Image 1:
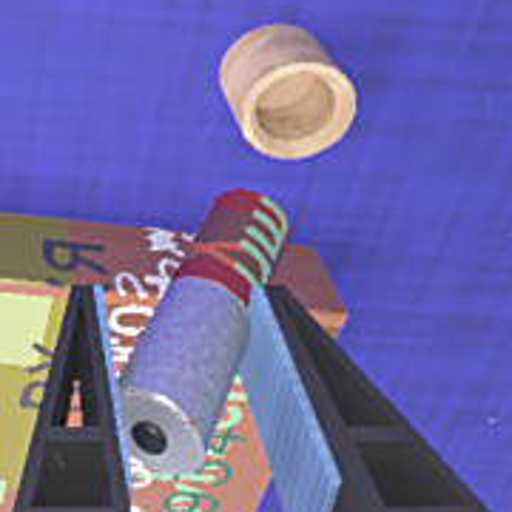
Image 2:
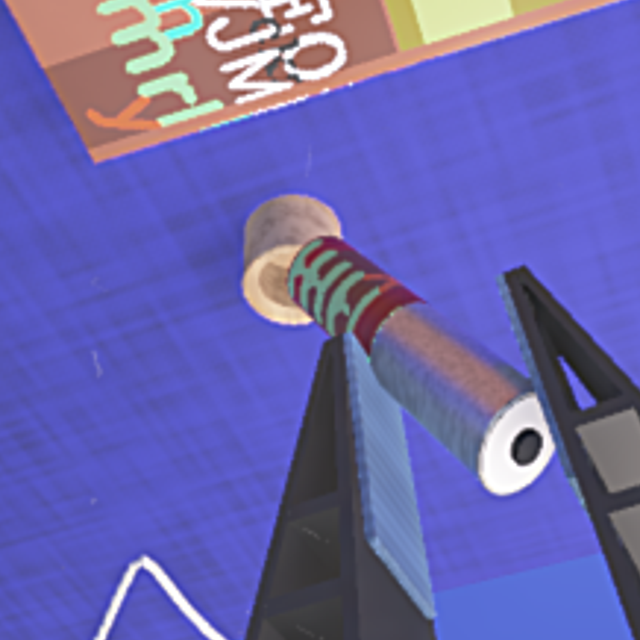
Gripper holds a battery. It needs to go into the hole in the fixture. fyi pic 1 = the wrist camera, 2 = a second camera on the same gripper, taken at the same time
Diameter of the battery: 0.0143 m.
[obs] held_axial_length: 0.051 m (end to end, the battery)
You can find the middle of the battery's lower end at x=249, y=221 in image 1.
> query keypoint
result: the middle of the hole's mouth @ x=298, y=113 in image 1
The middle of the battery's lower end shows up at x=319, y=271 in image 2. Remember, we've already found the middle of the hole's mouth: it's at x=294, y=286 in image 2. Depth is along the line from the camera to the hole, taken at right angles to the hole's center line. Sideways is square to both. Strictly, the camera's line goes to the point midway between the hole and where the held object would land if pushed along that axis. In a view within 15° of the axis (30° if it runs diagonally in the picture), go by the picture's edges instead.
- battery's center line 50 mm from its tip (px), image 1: x=151, y=434
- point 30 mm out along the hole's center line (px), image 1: x=365, y=217
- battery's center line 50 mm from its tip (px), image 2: x=522, y=443
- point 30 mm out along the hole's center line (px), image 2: x=299, y=411
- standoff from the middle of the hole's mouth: 15 mm
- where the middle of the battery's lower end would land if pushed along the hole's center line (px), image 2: x=315, y=219
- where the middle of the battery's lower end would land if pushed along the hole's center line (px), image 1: x=228, y=171
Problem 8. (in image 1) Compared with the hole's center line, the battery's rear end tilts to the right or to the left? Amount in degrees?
left, 26°
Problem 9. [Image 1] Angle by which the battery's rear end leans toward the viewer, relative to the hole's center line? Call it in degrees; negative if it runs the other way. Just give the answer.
18
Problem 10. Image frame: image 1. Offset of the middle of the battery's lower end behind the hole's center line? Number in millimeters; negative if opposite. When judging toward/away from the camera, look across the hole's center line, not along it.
6
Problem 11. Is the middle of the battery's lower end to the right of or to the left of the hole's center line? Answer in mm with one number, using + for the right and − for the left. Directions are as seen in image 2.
5
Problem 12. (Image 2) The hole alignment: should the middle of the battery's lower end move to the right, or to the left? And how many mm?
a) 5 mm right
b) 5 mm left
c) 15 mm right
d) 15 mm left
b
